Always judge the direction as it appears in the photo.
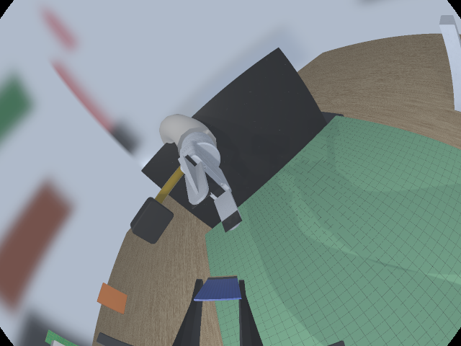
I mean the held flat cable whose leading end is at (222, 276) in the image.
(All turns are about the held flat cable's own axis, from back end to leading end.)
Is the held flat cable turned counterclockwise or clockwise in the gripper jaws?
counterclockwise

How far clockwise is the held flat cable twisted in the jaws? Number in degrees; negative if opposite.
-4.5
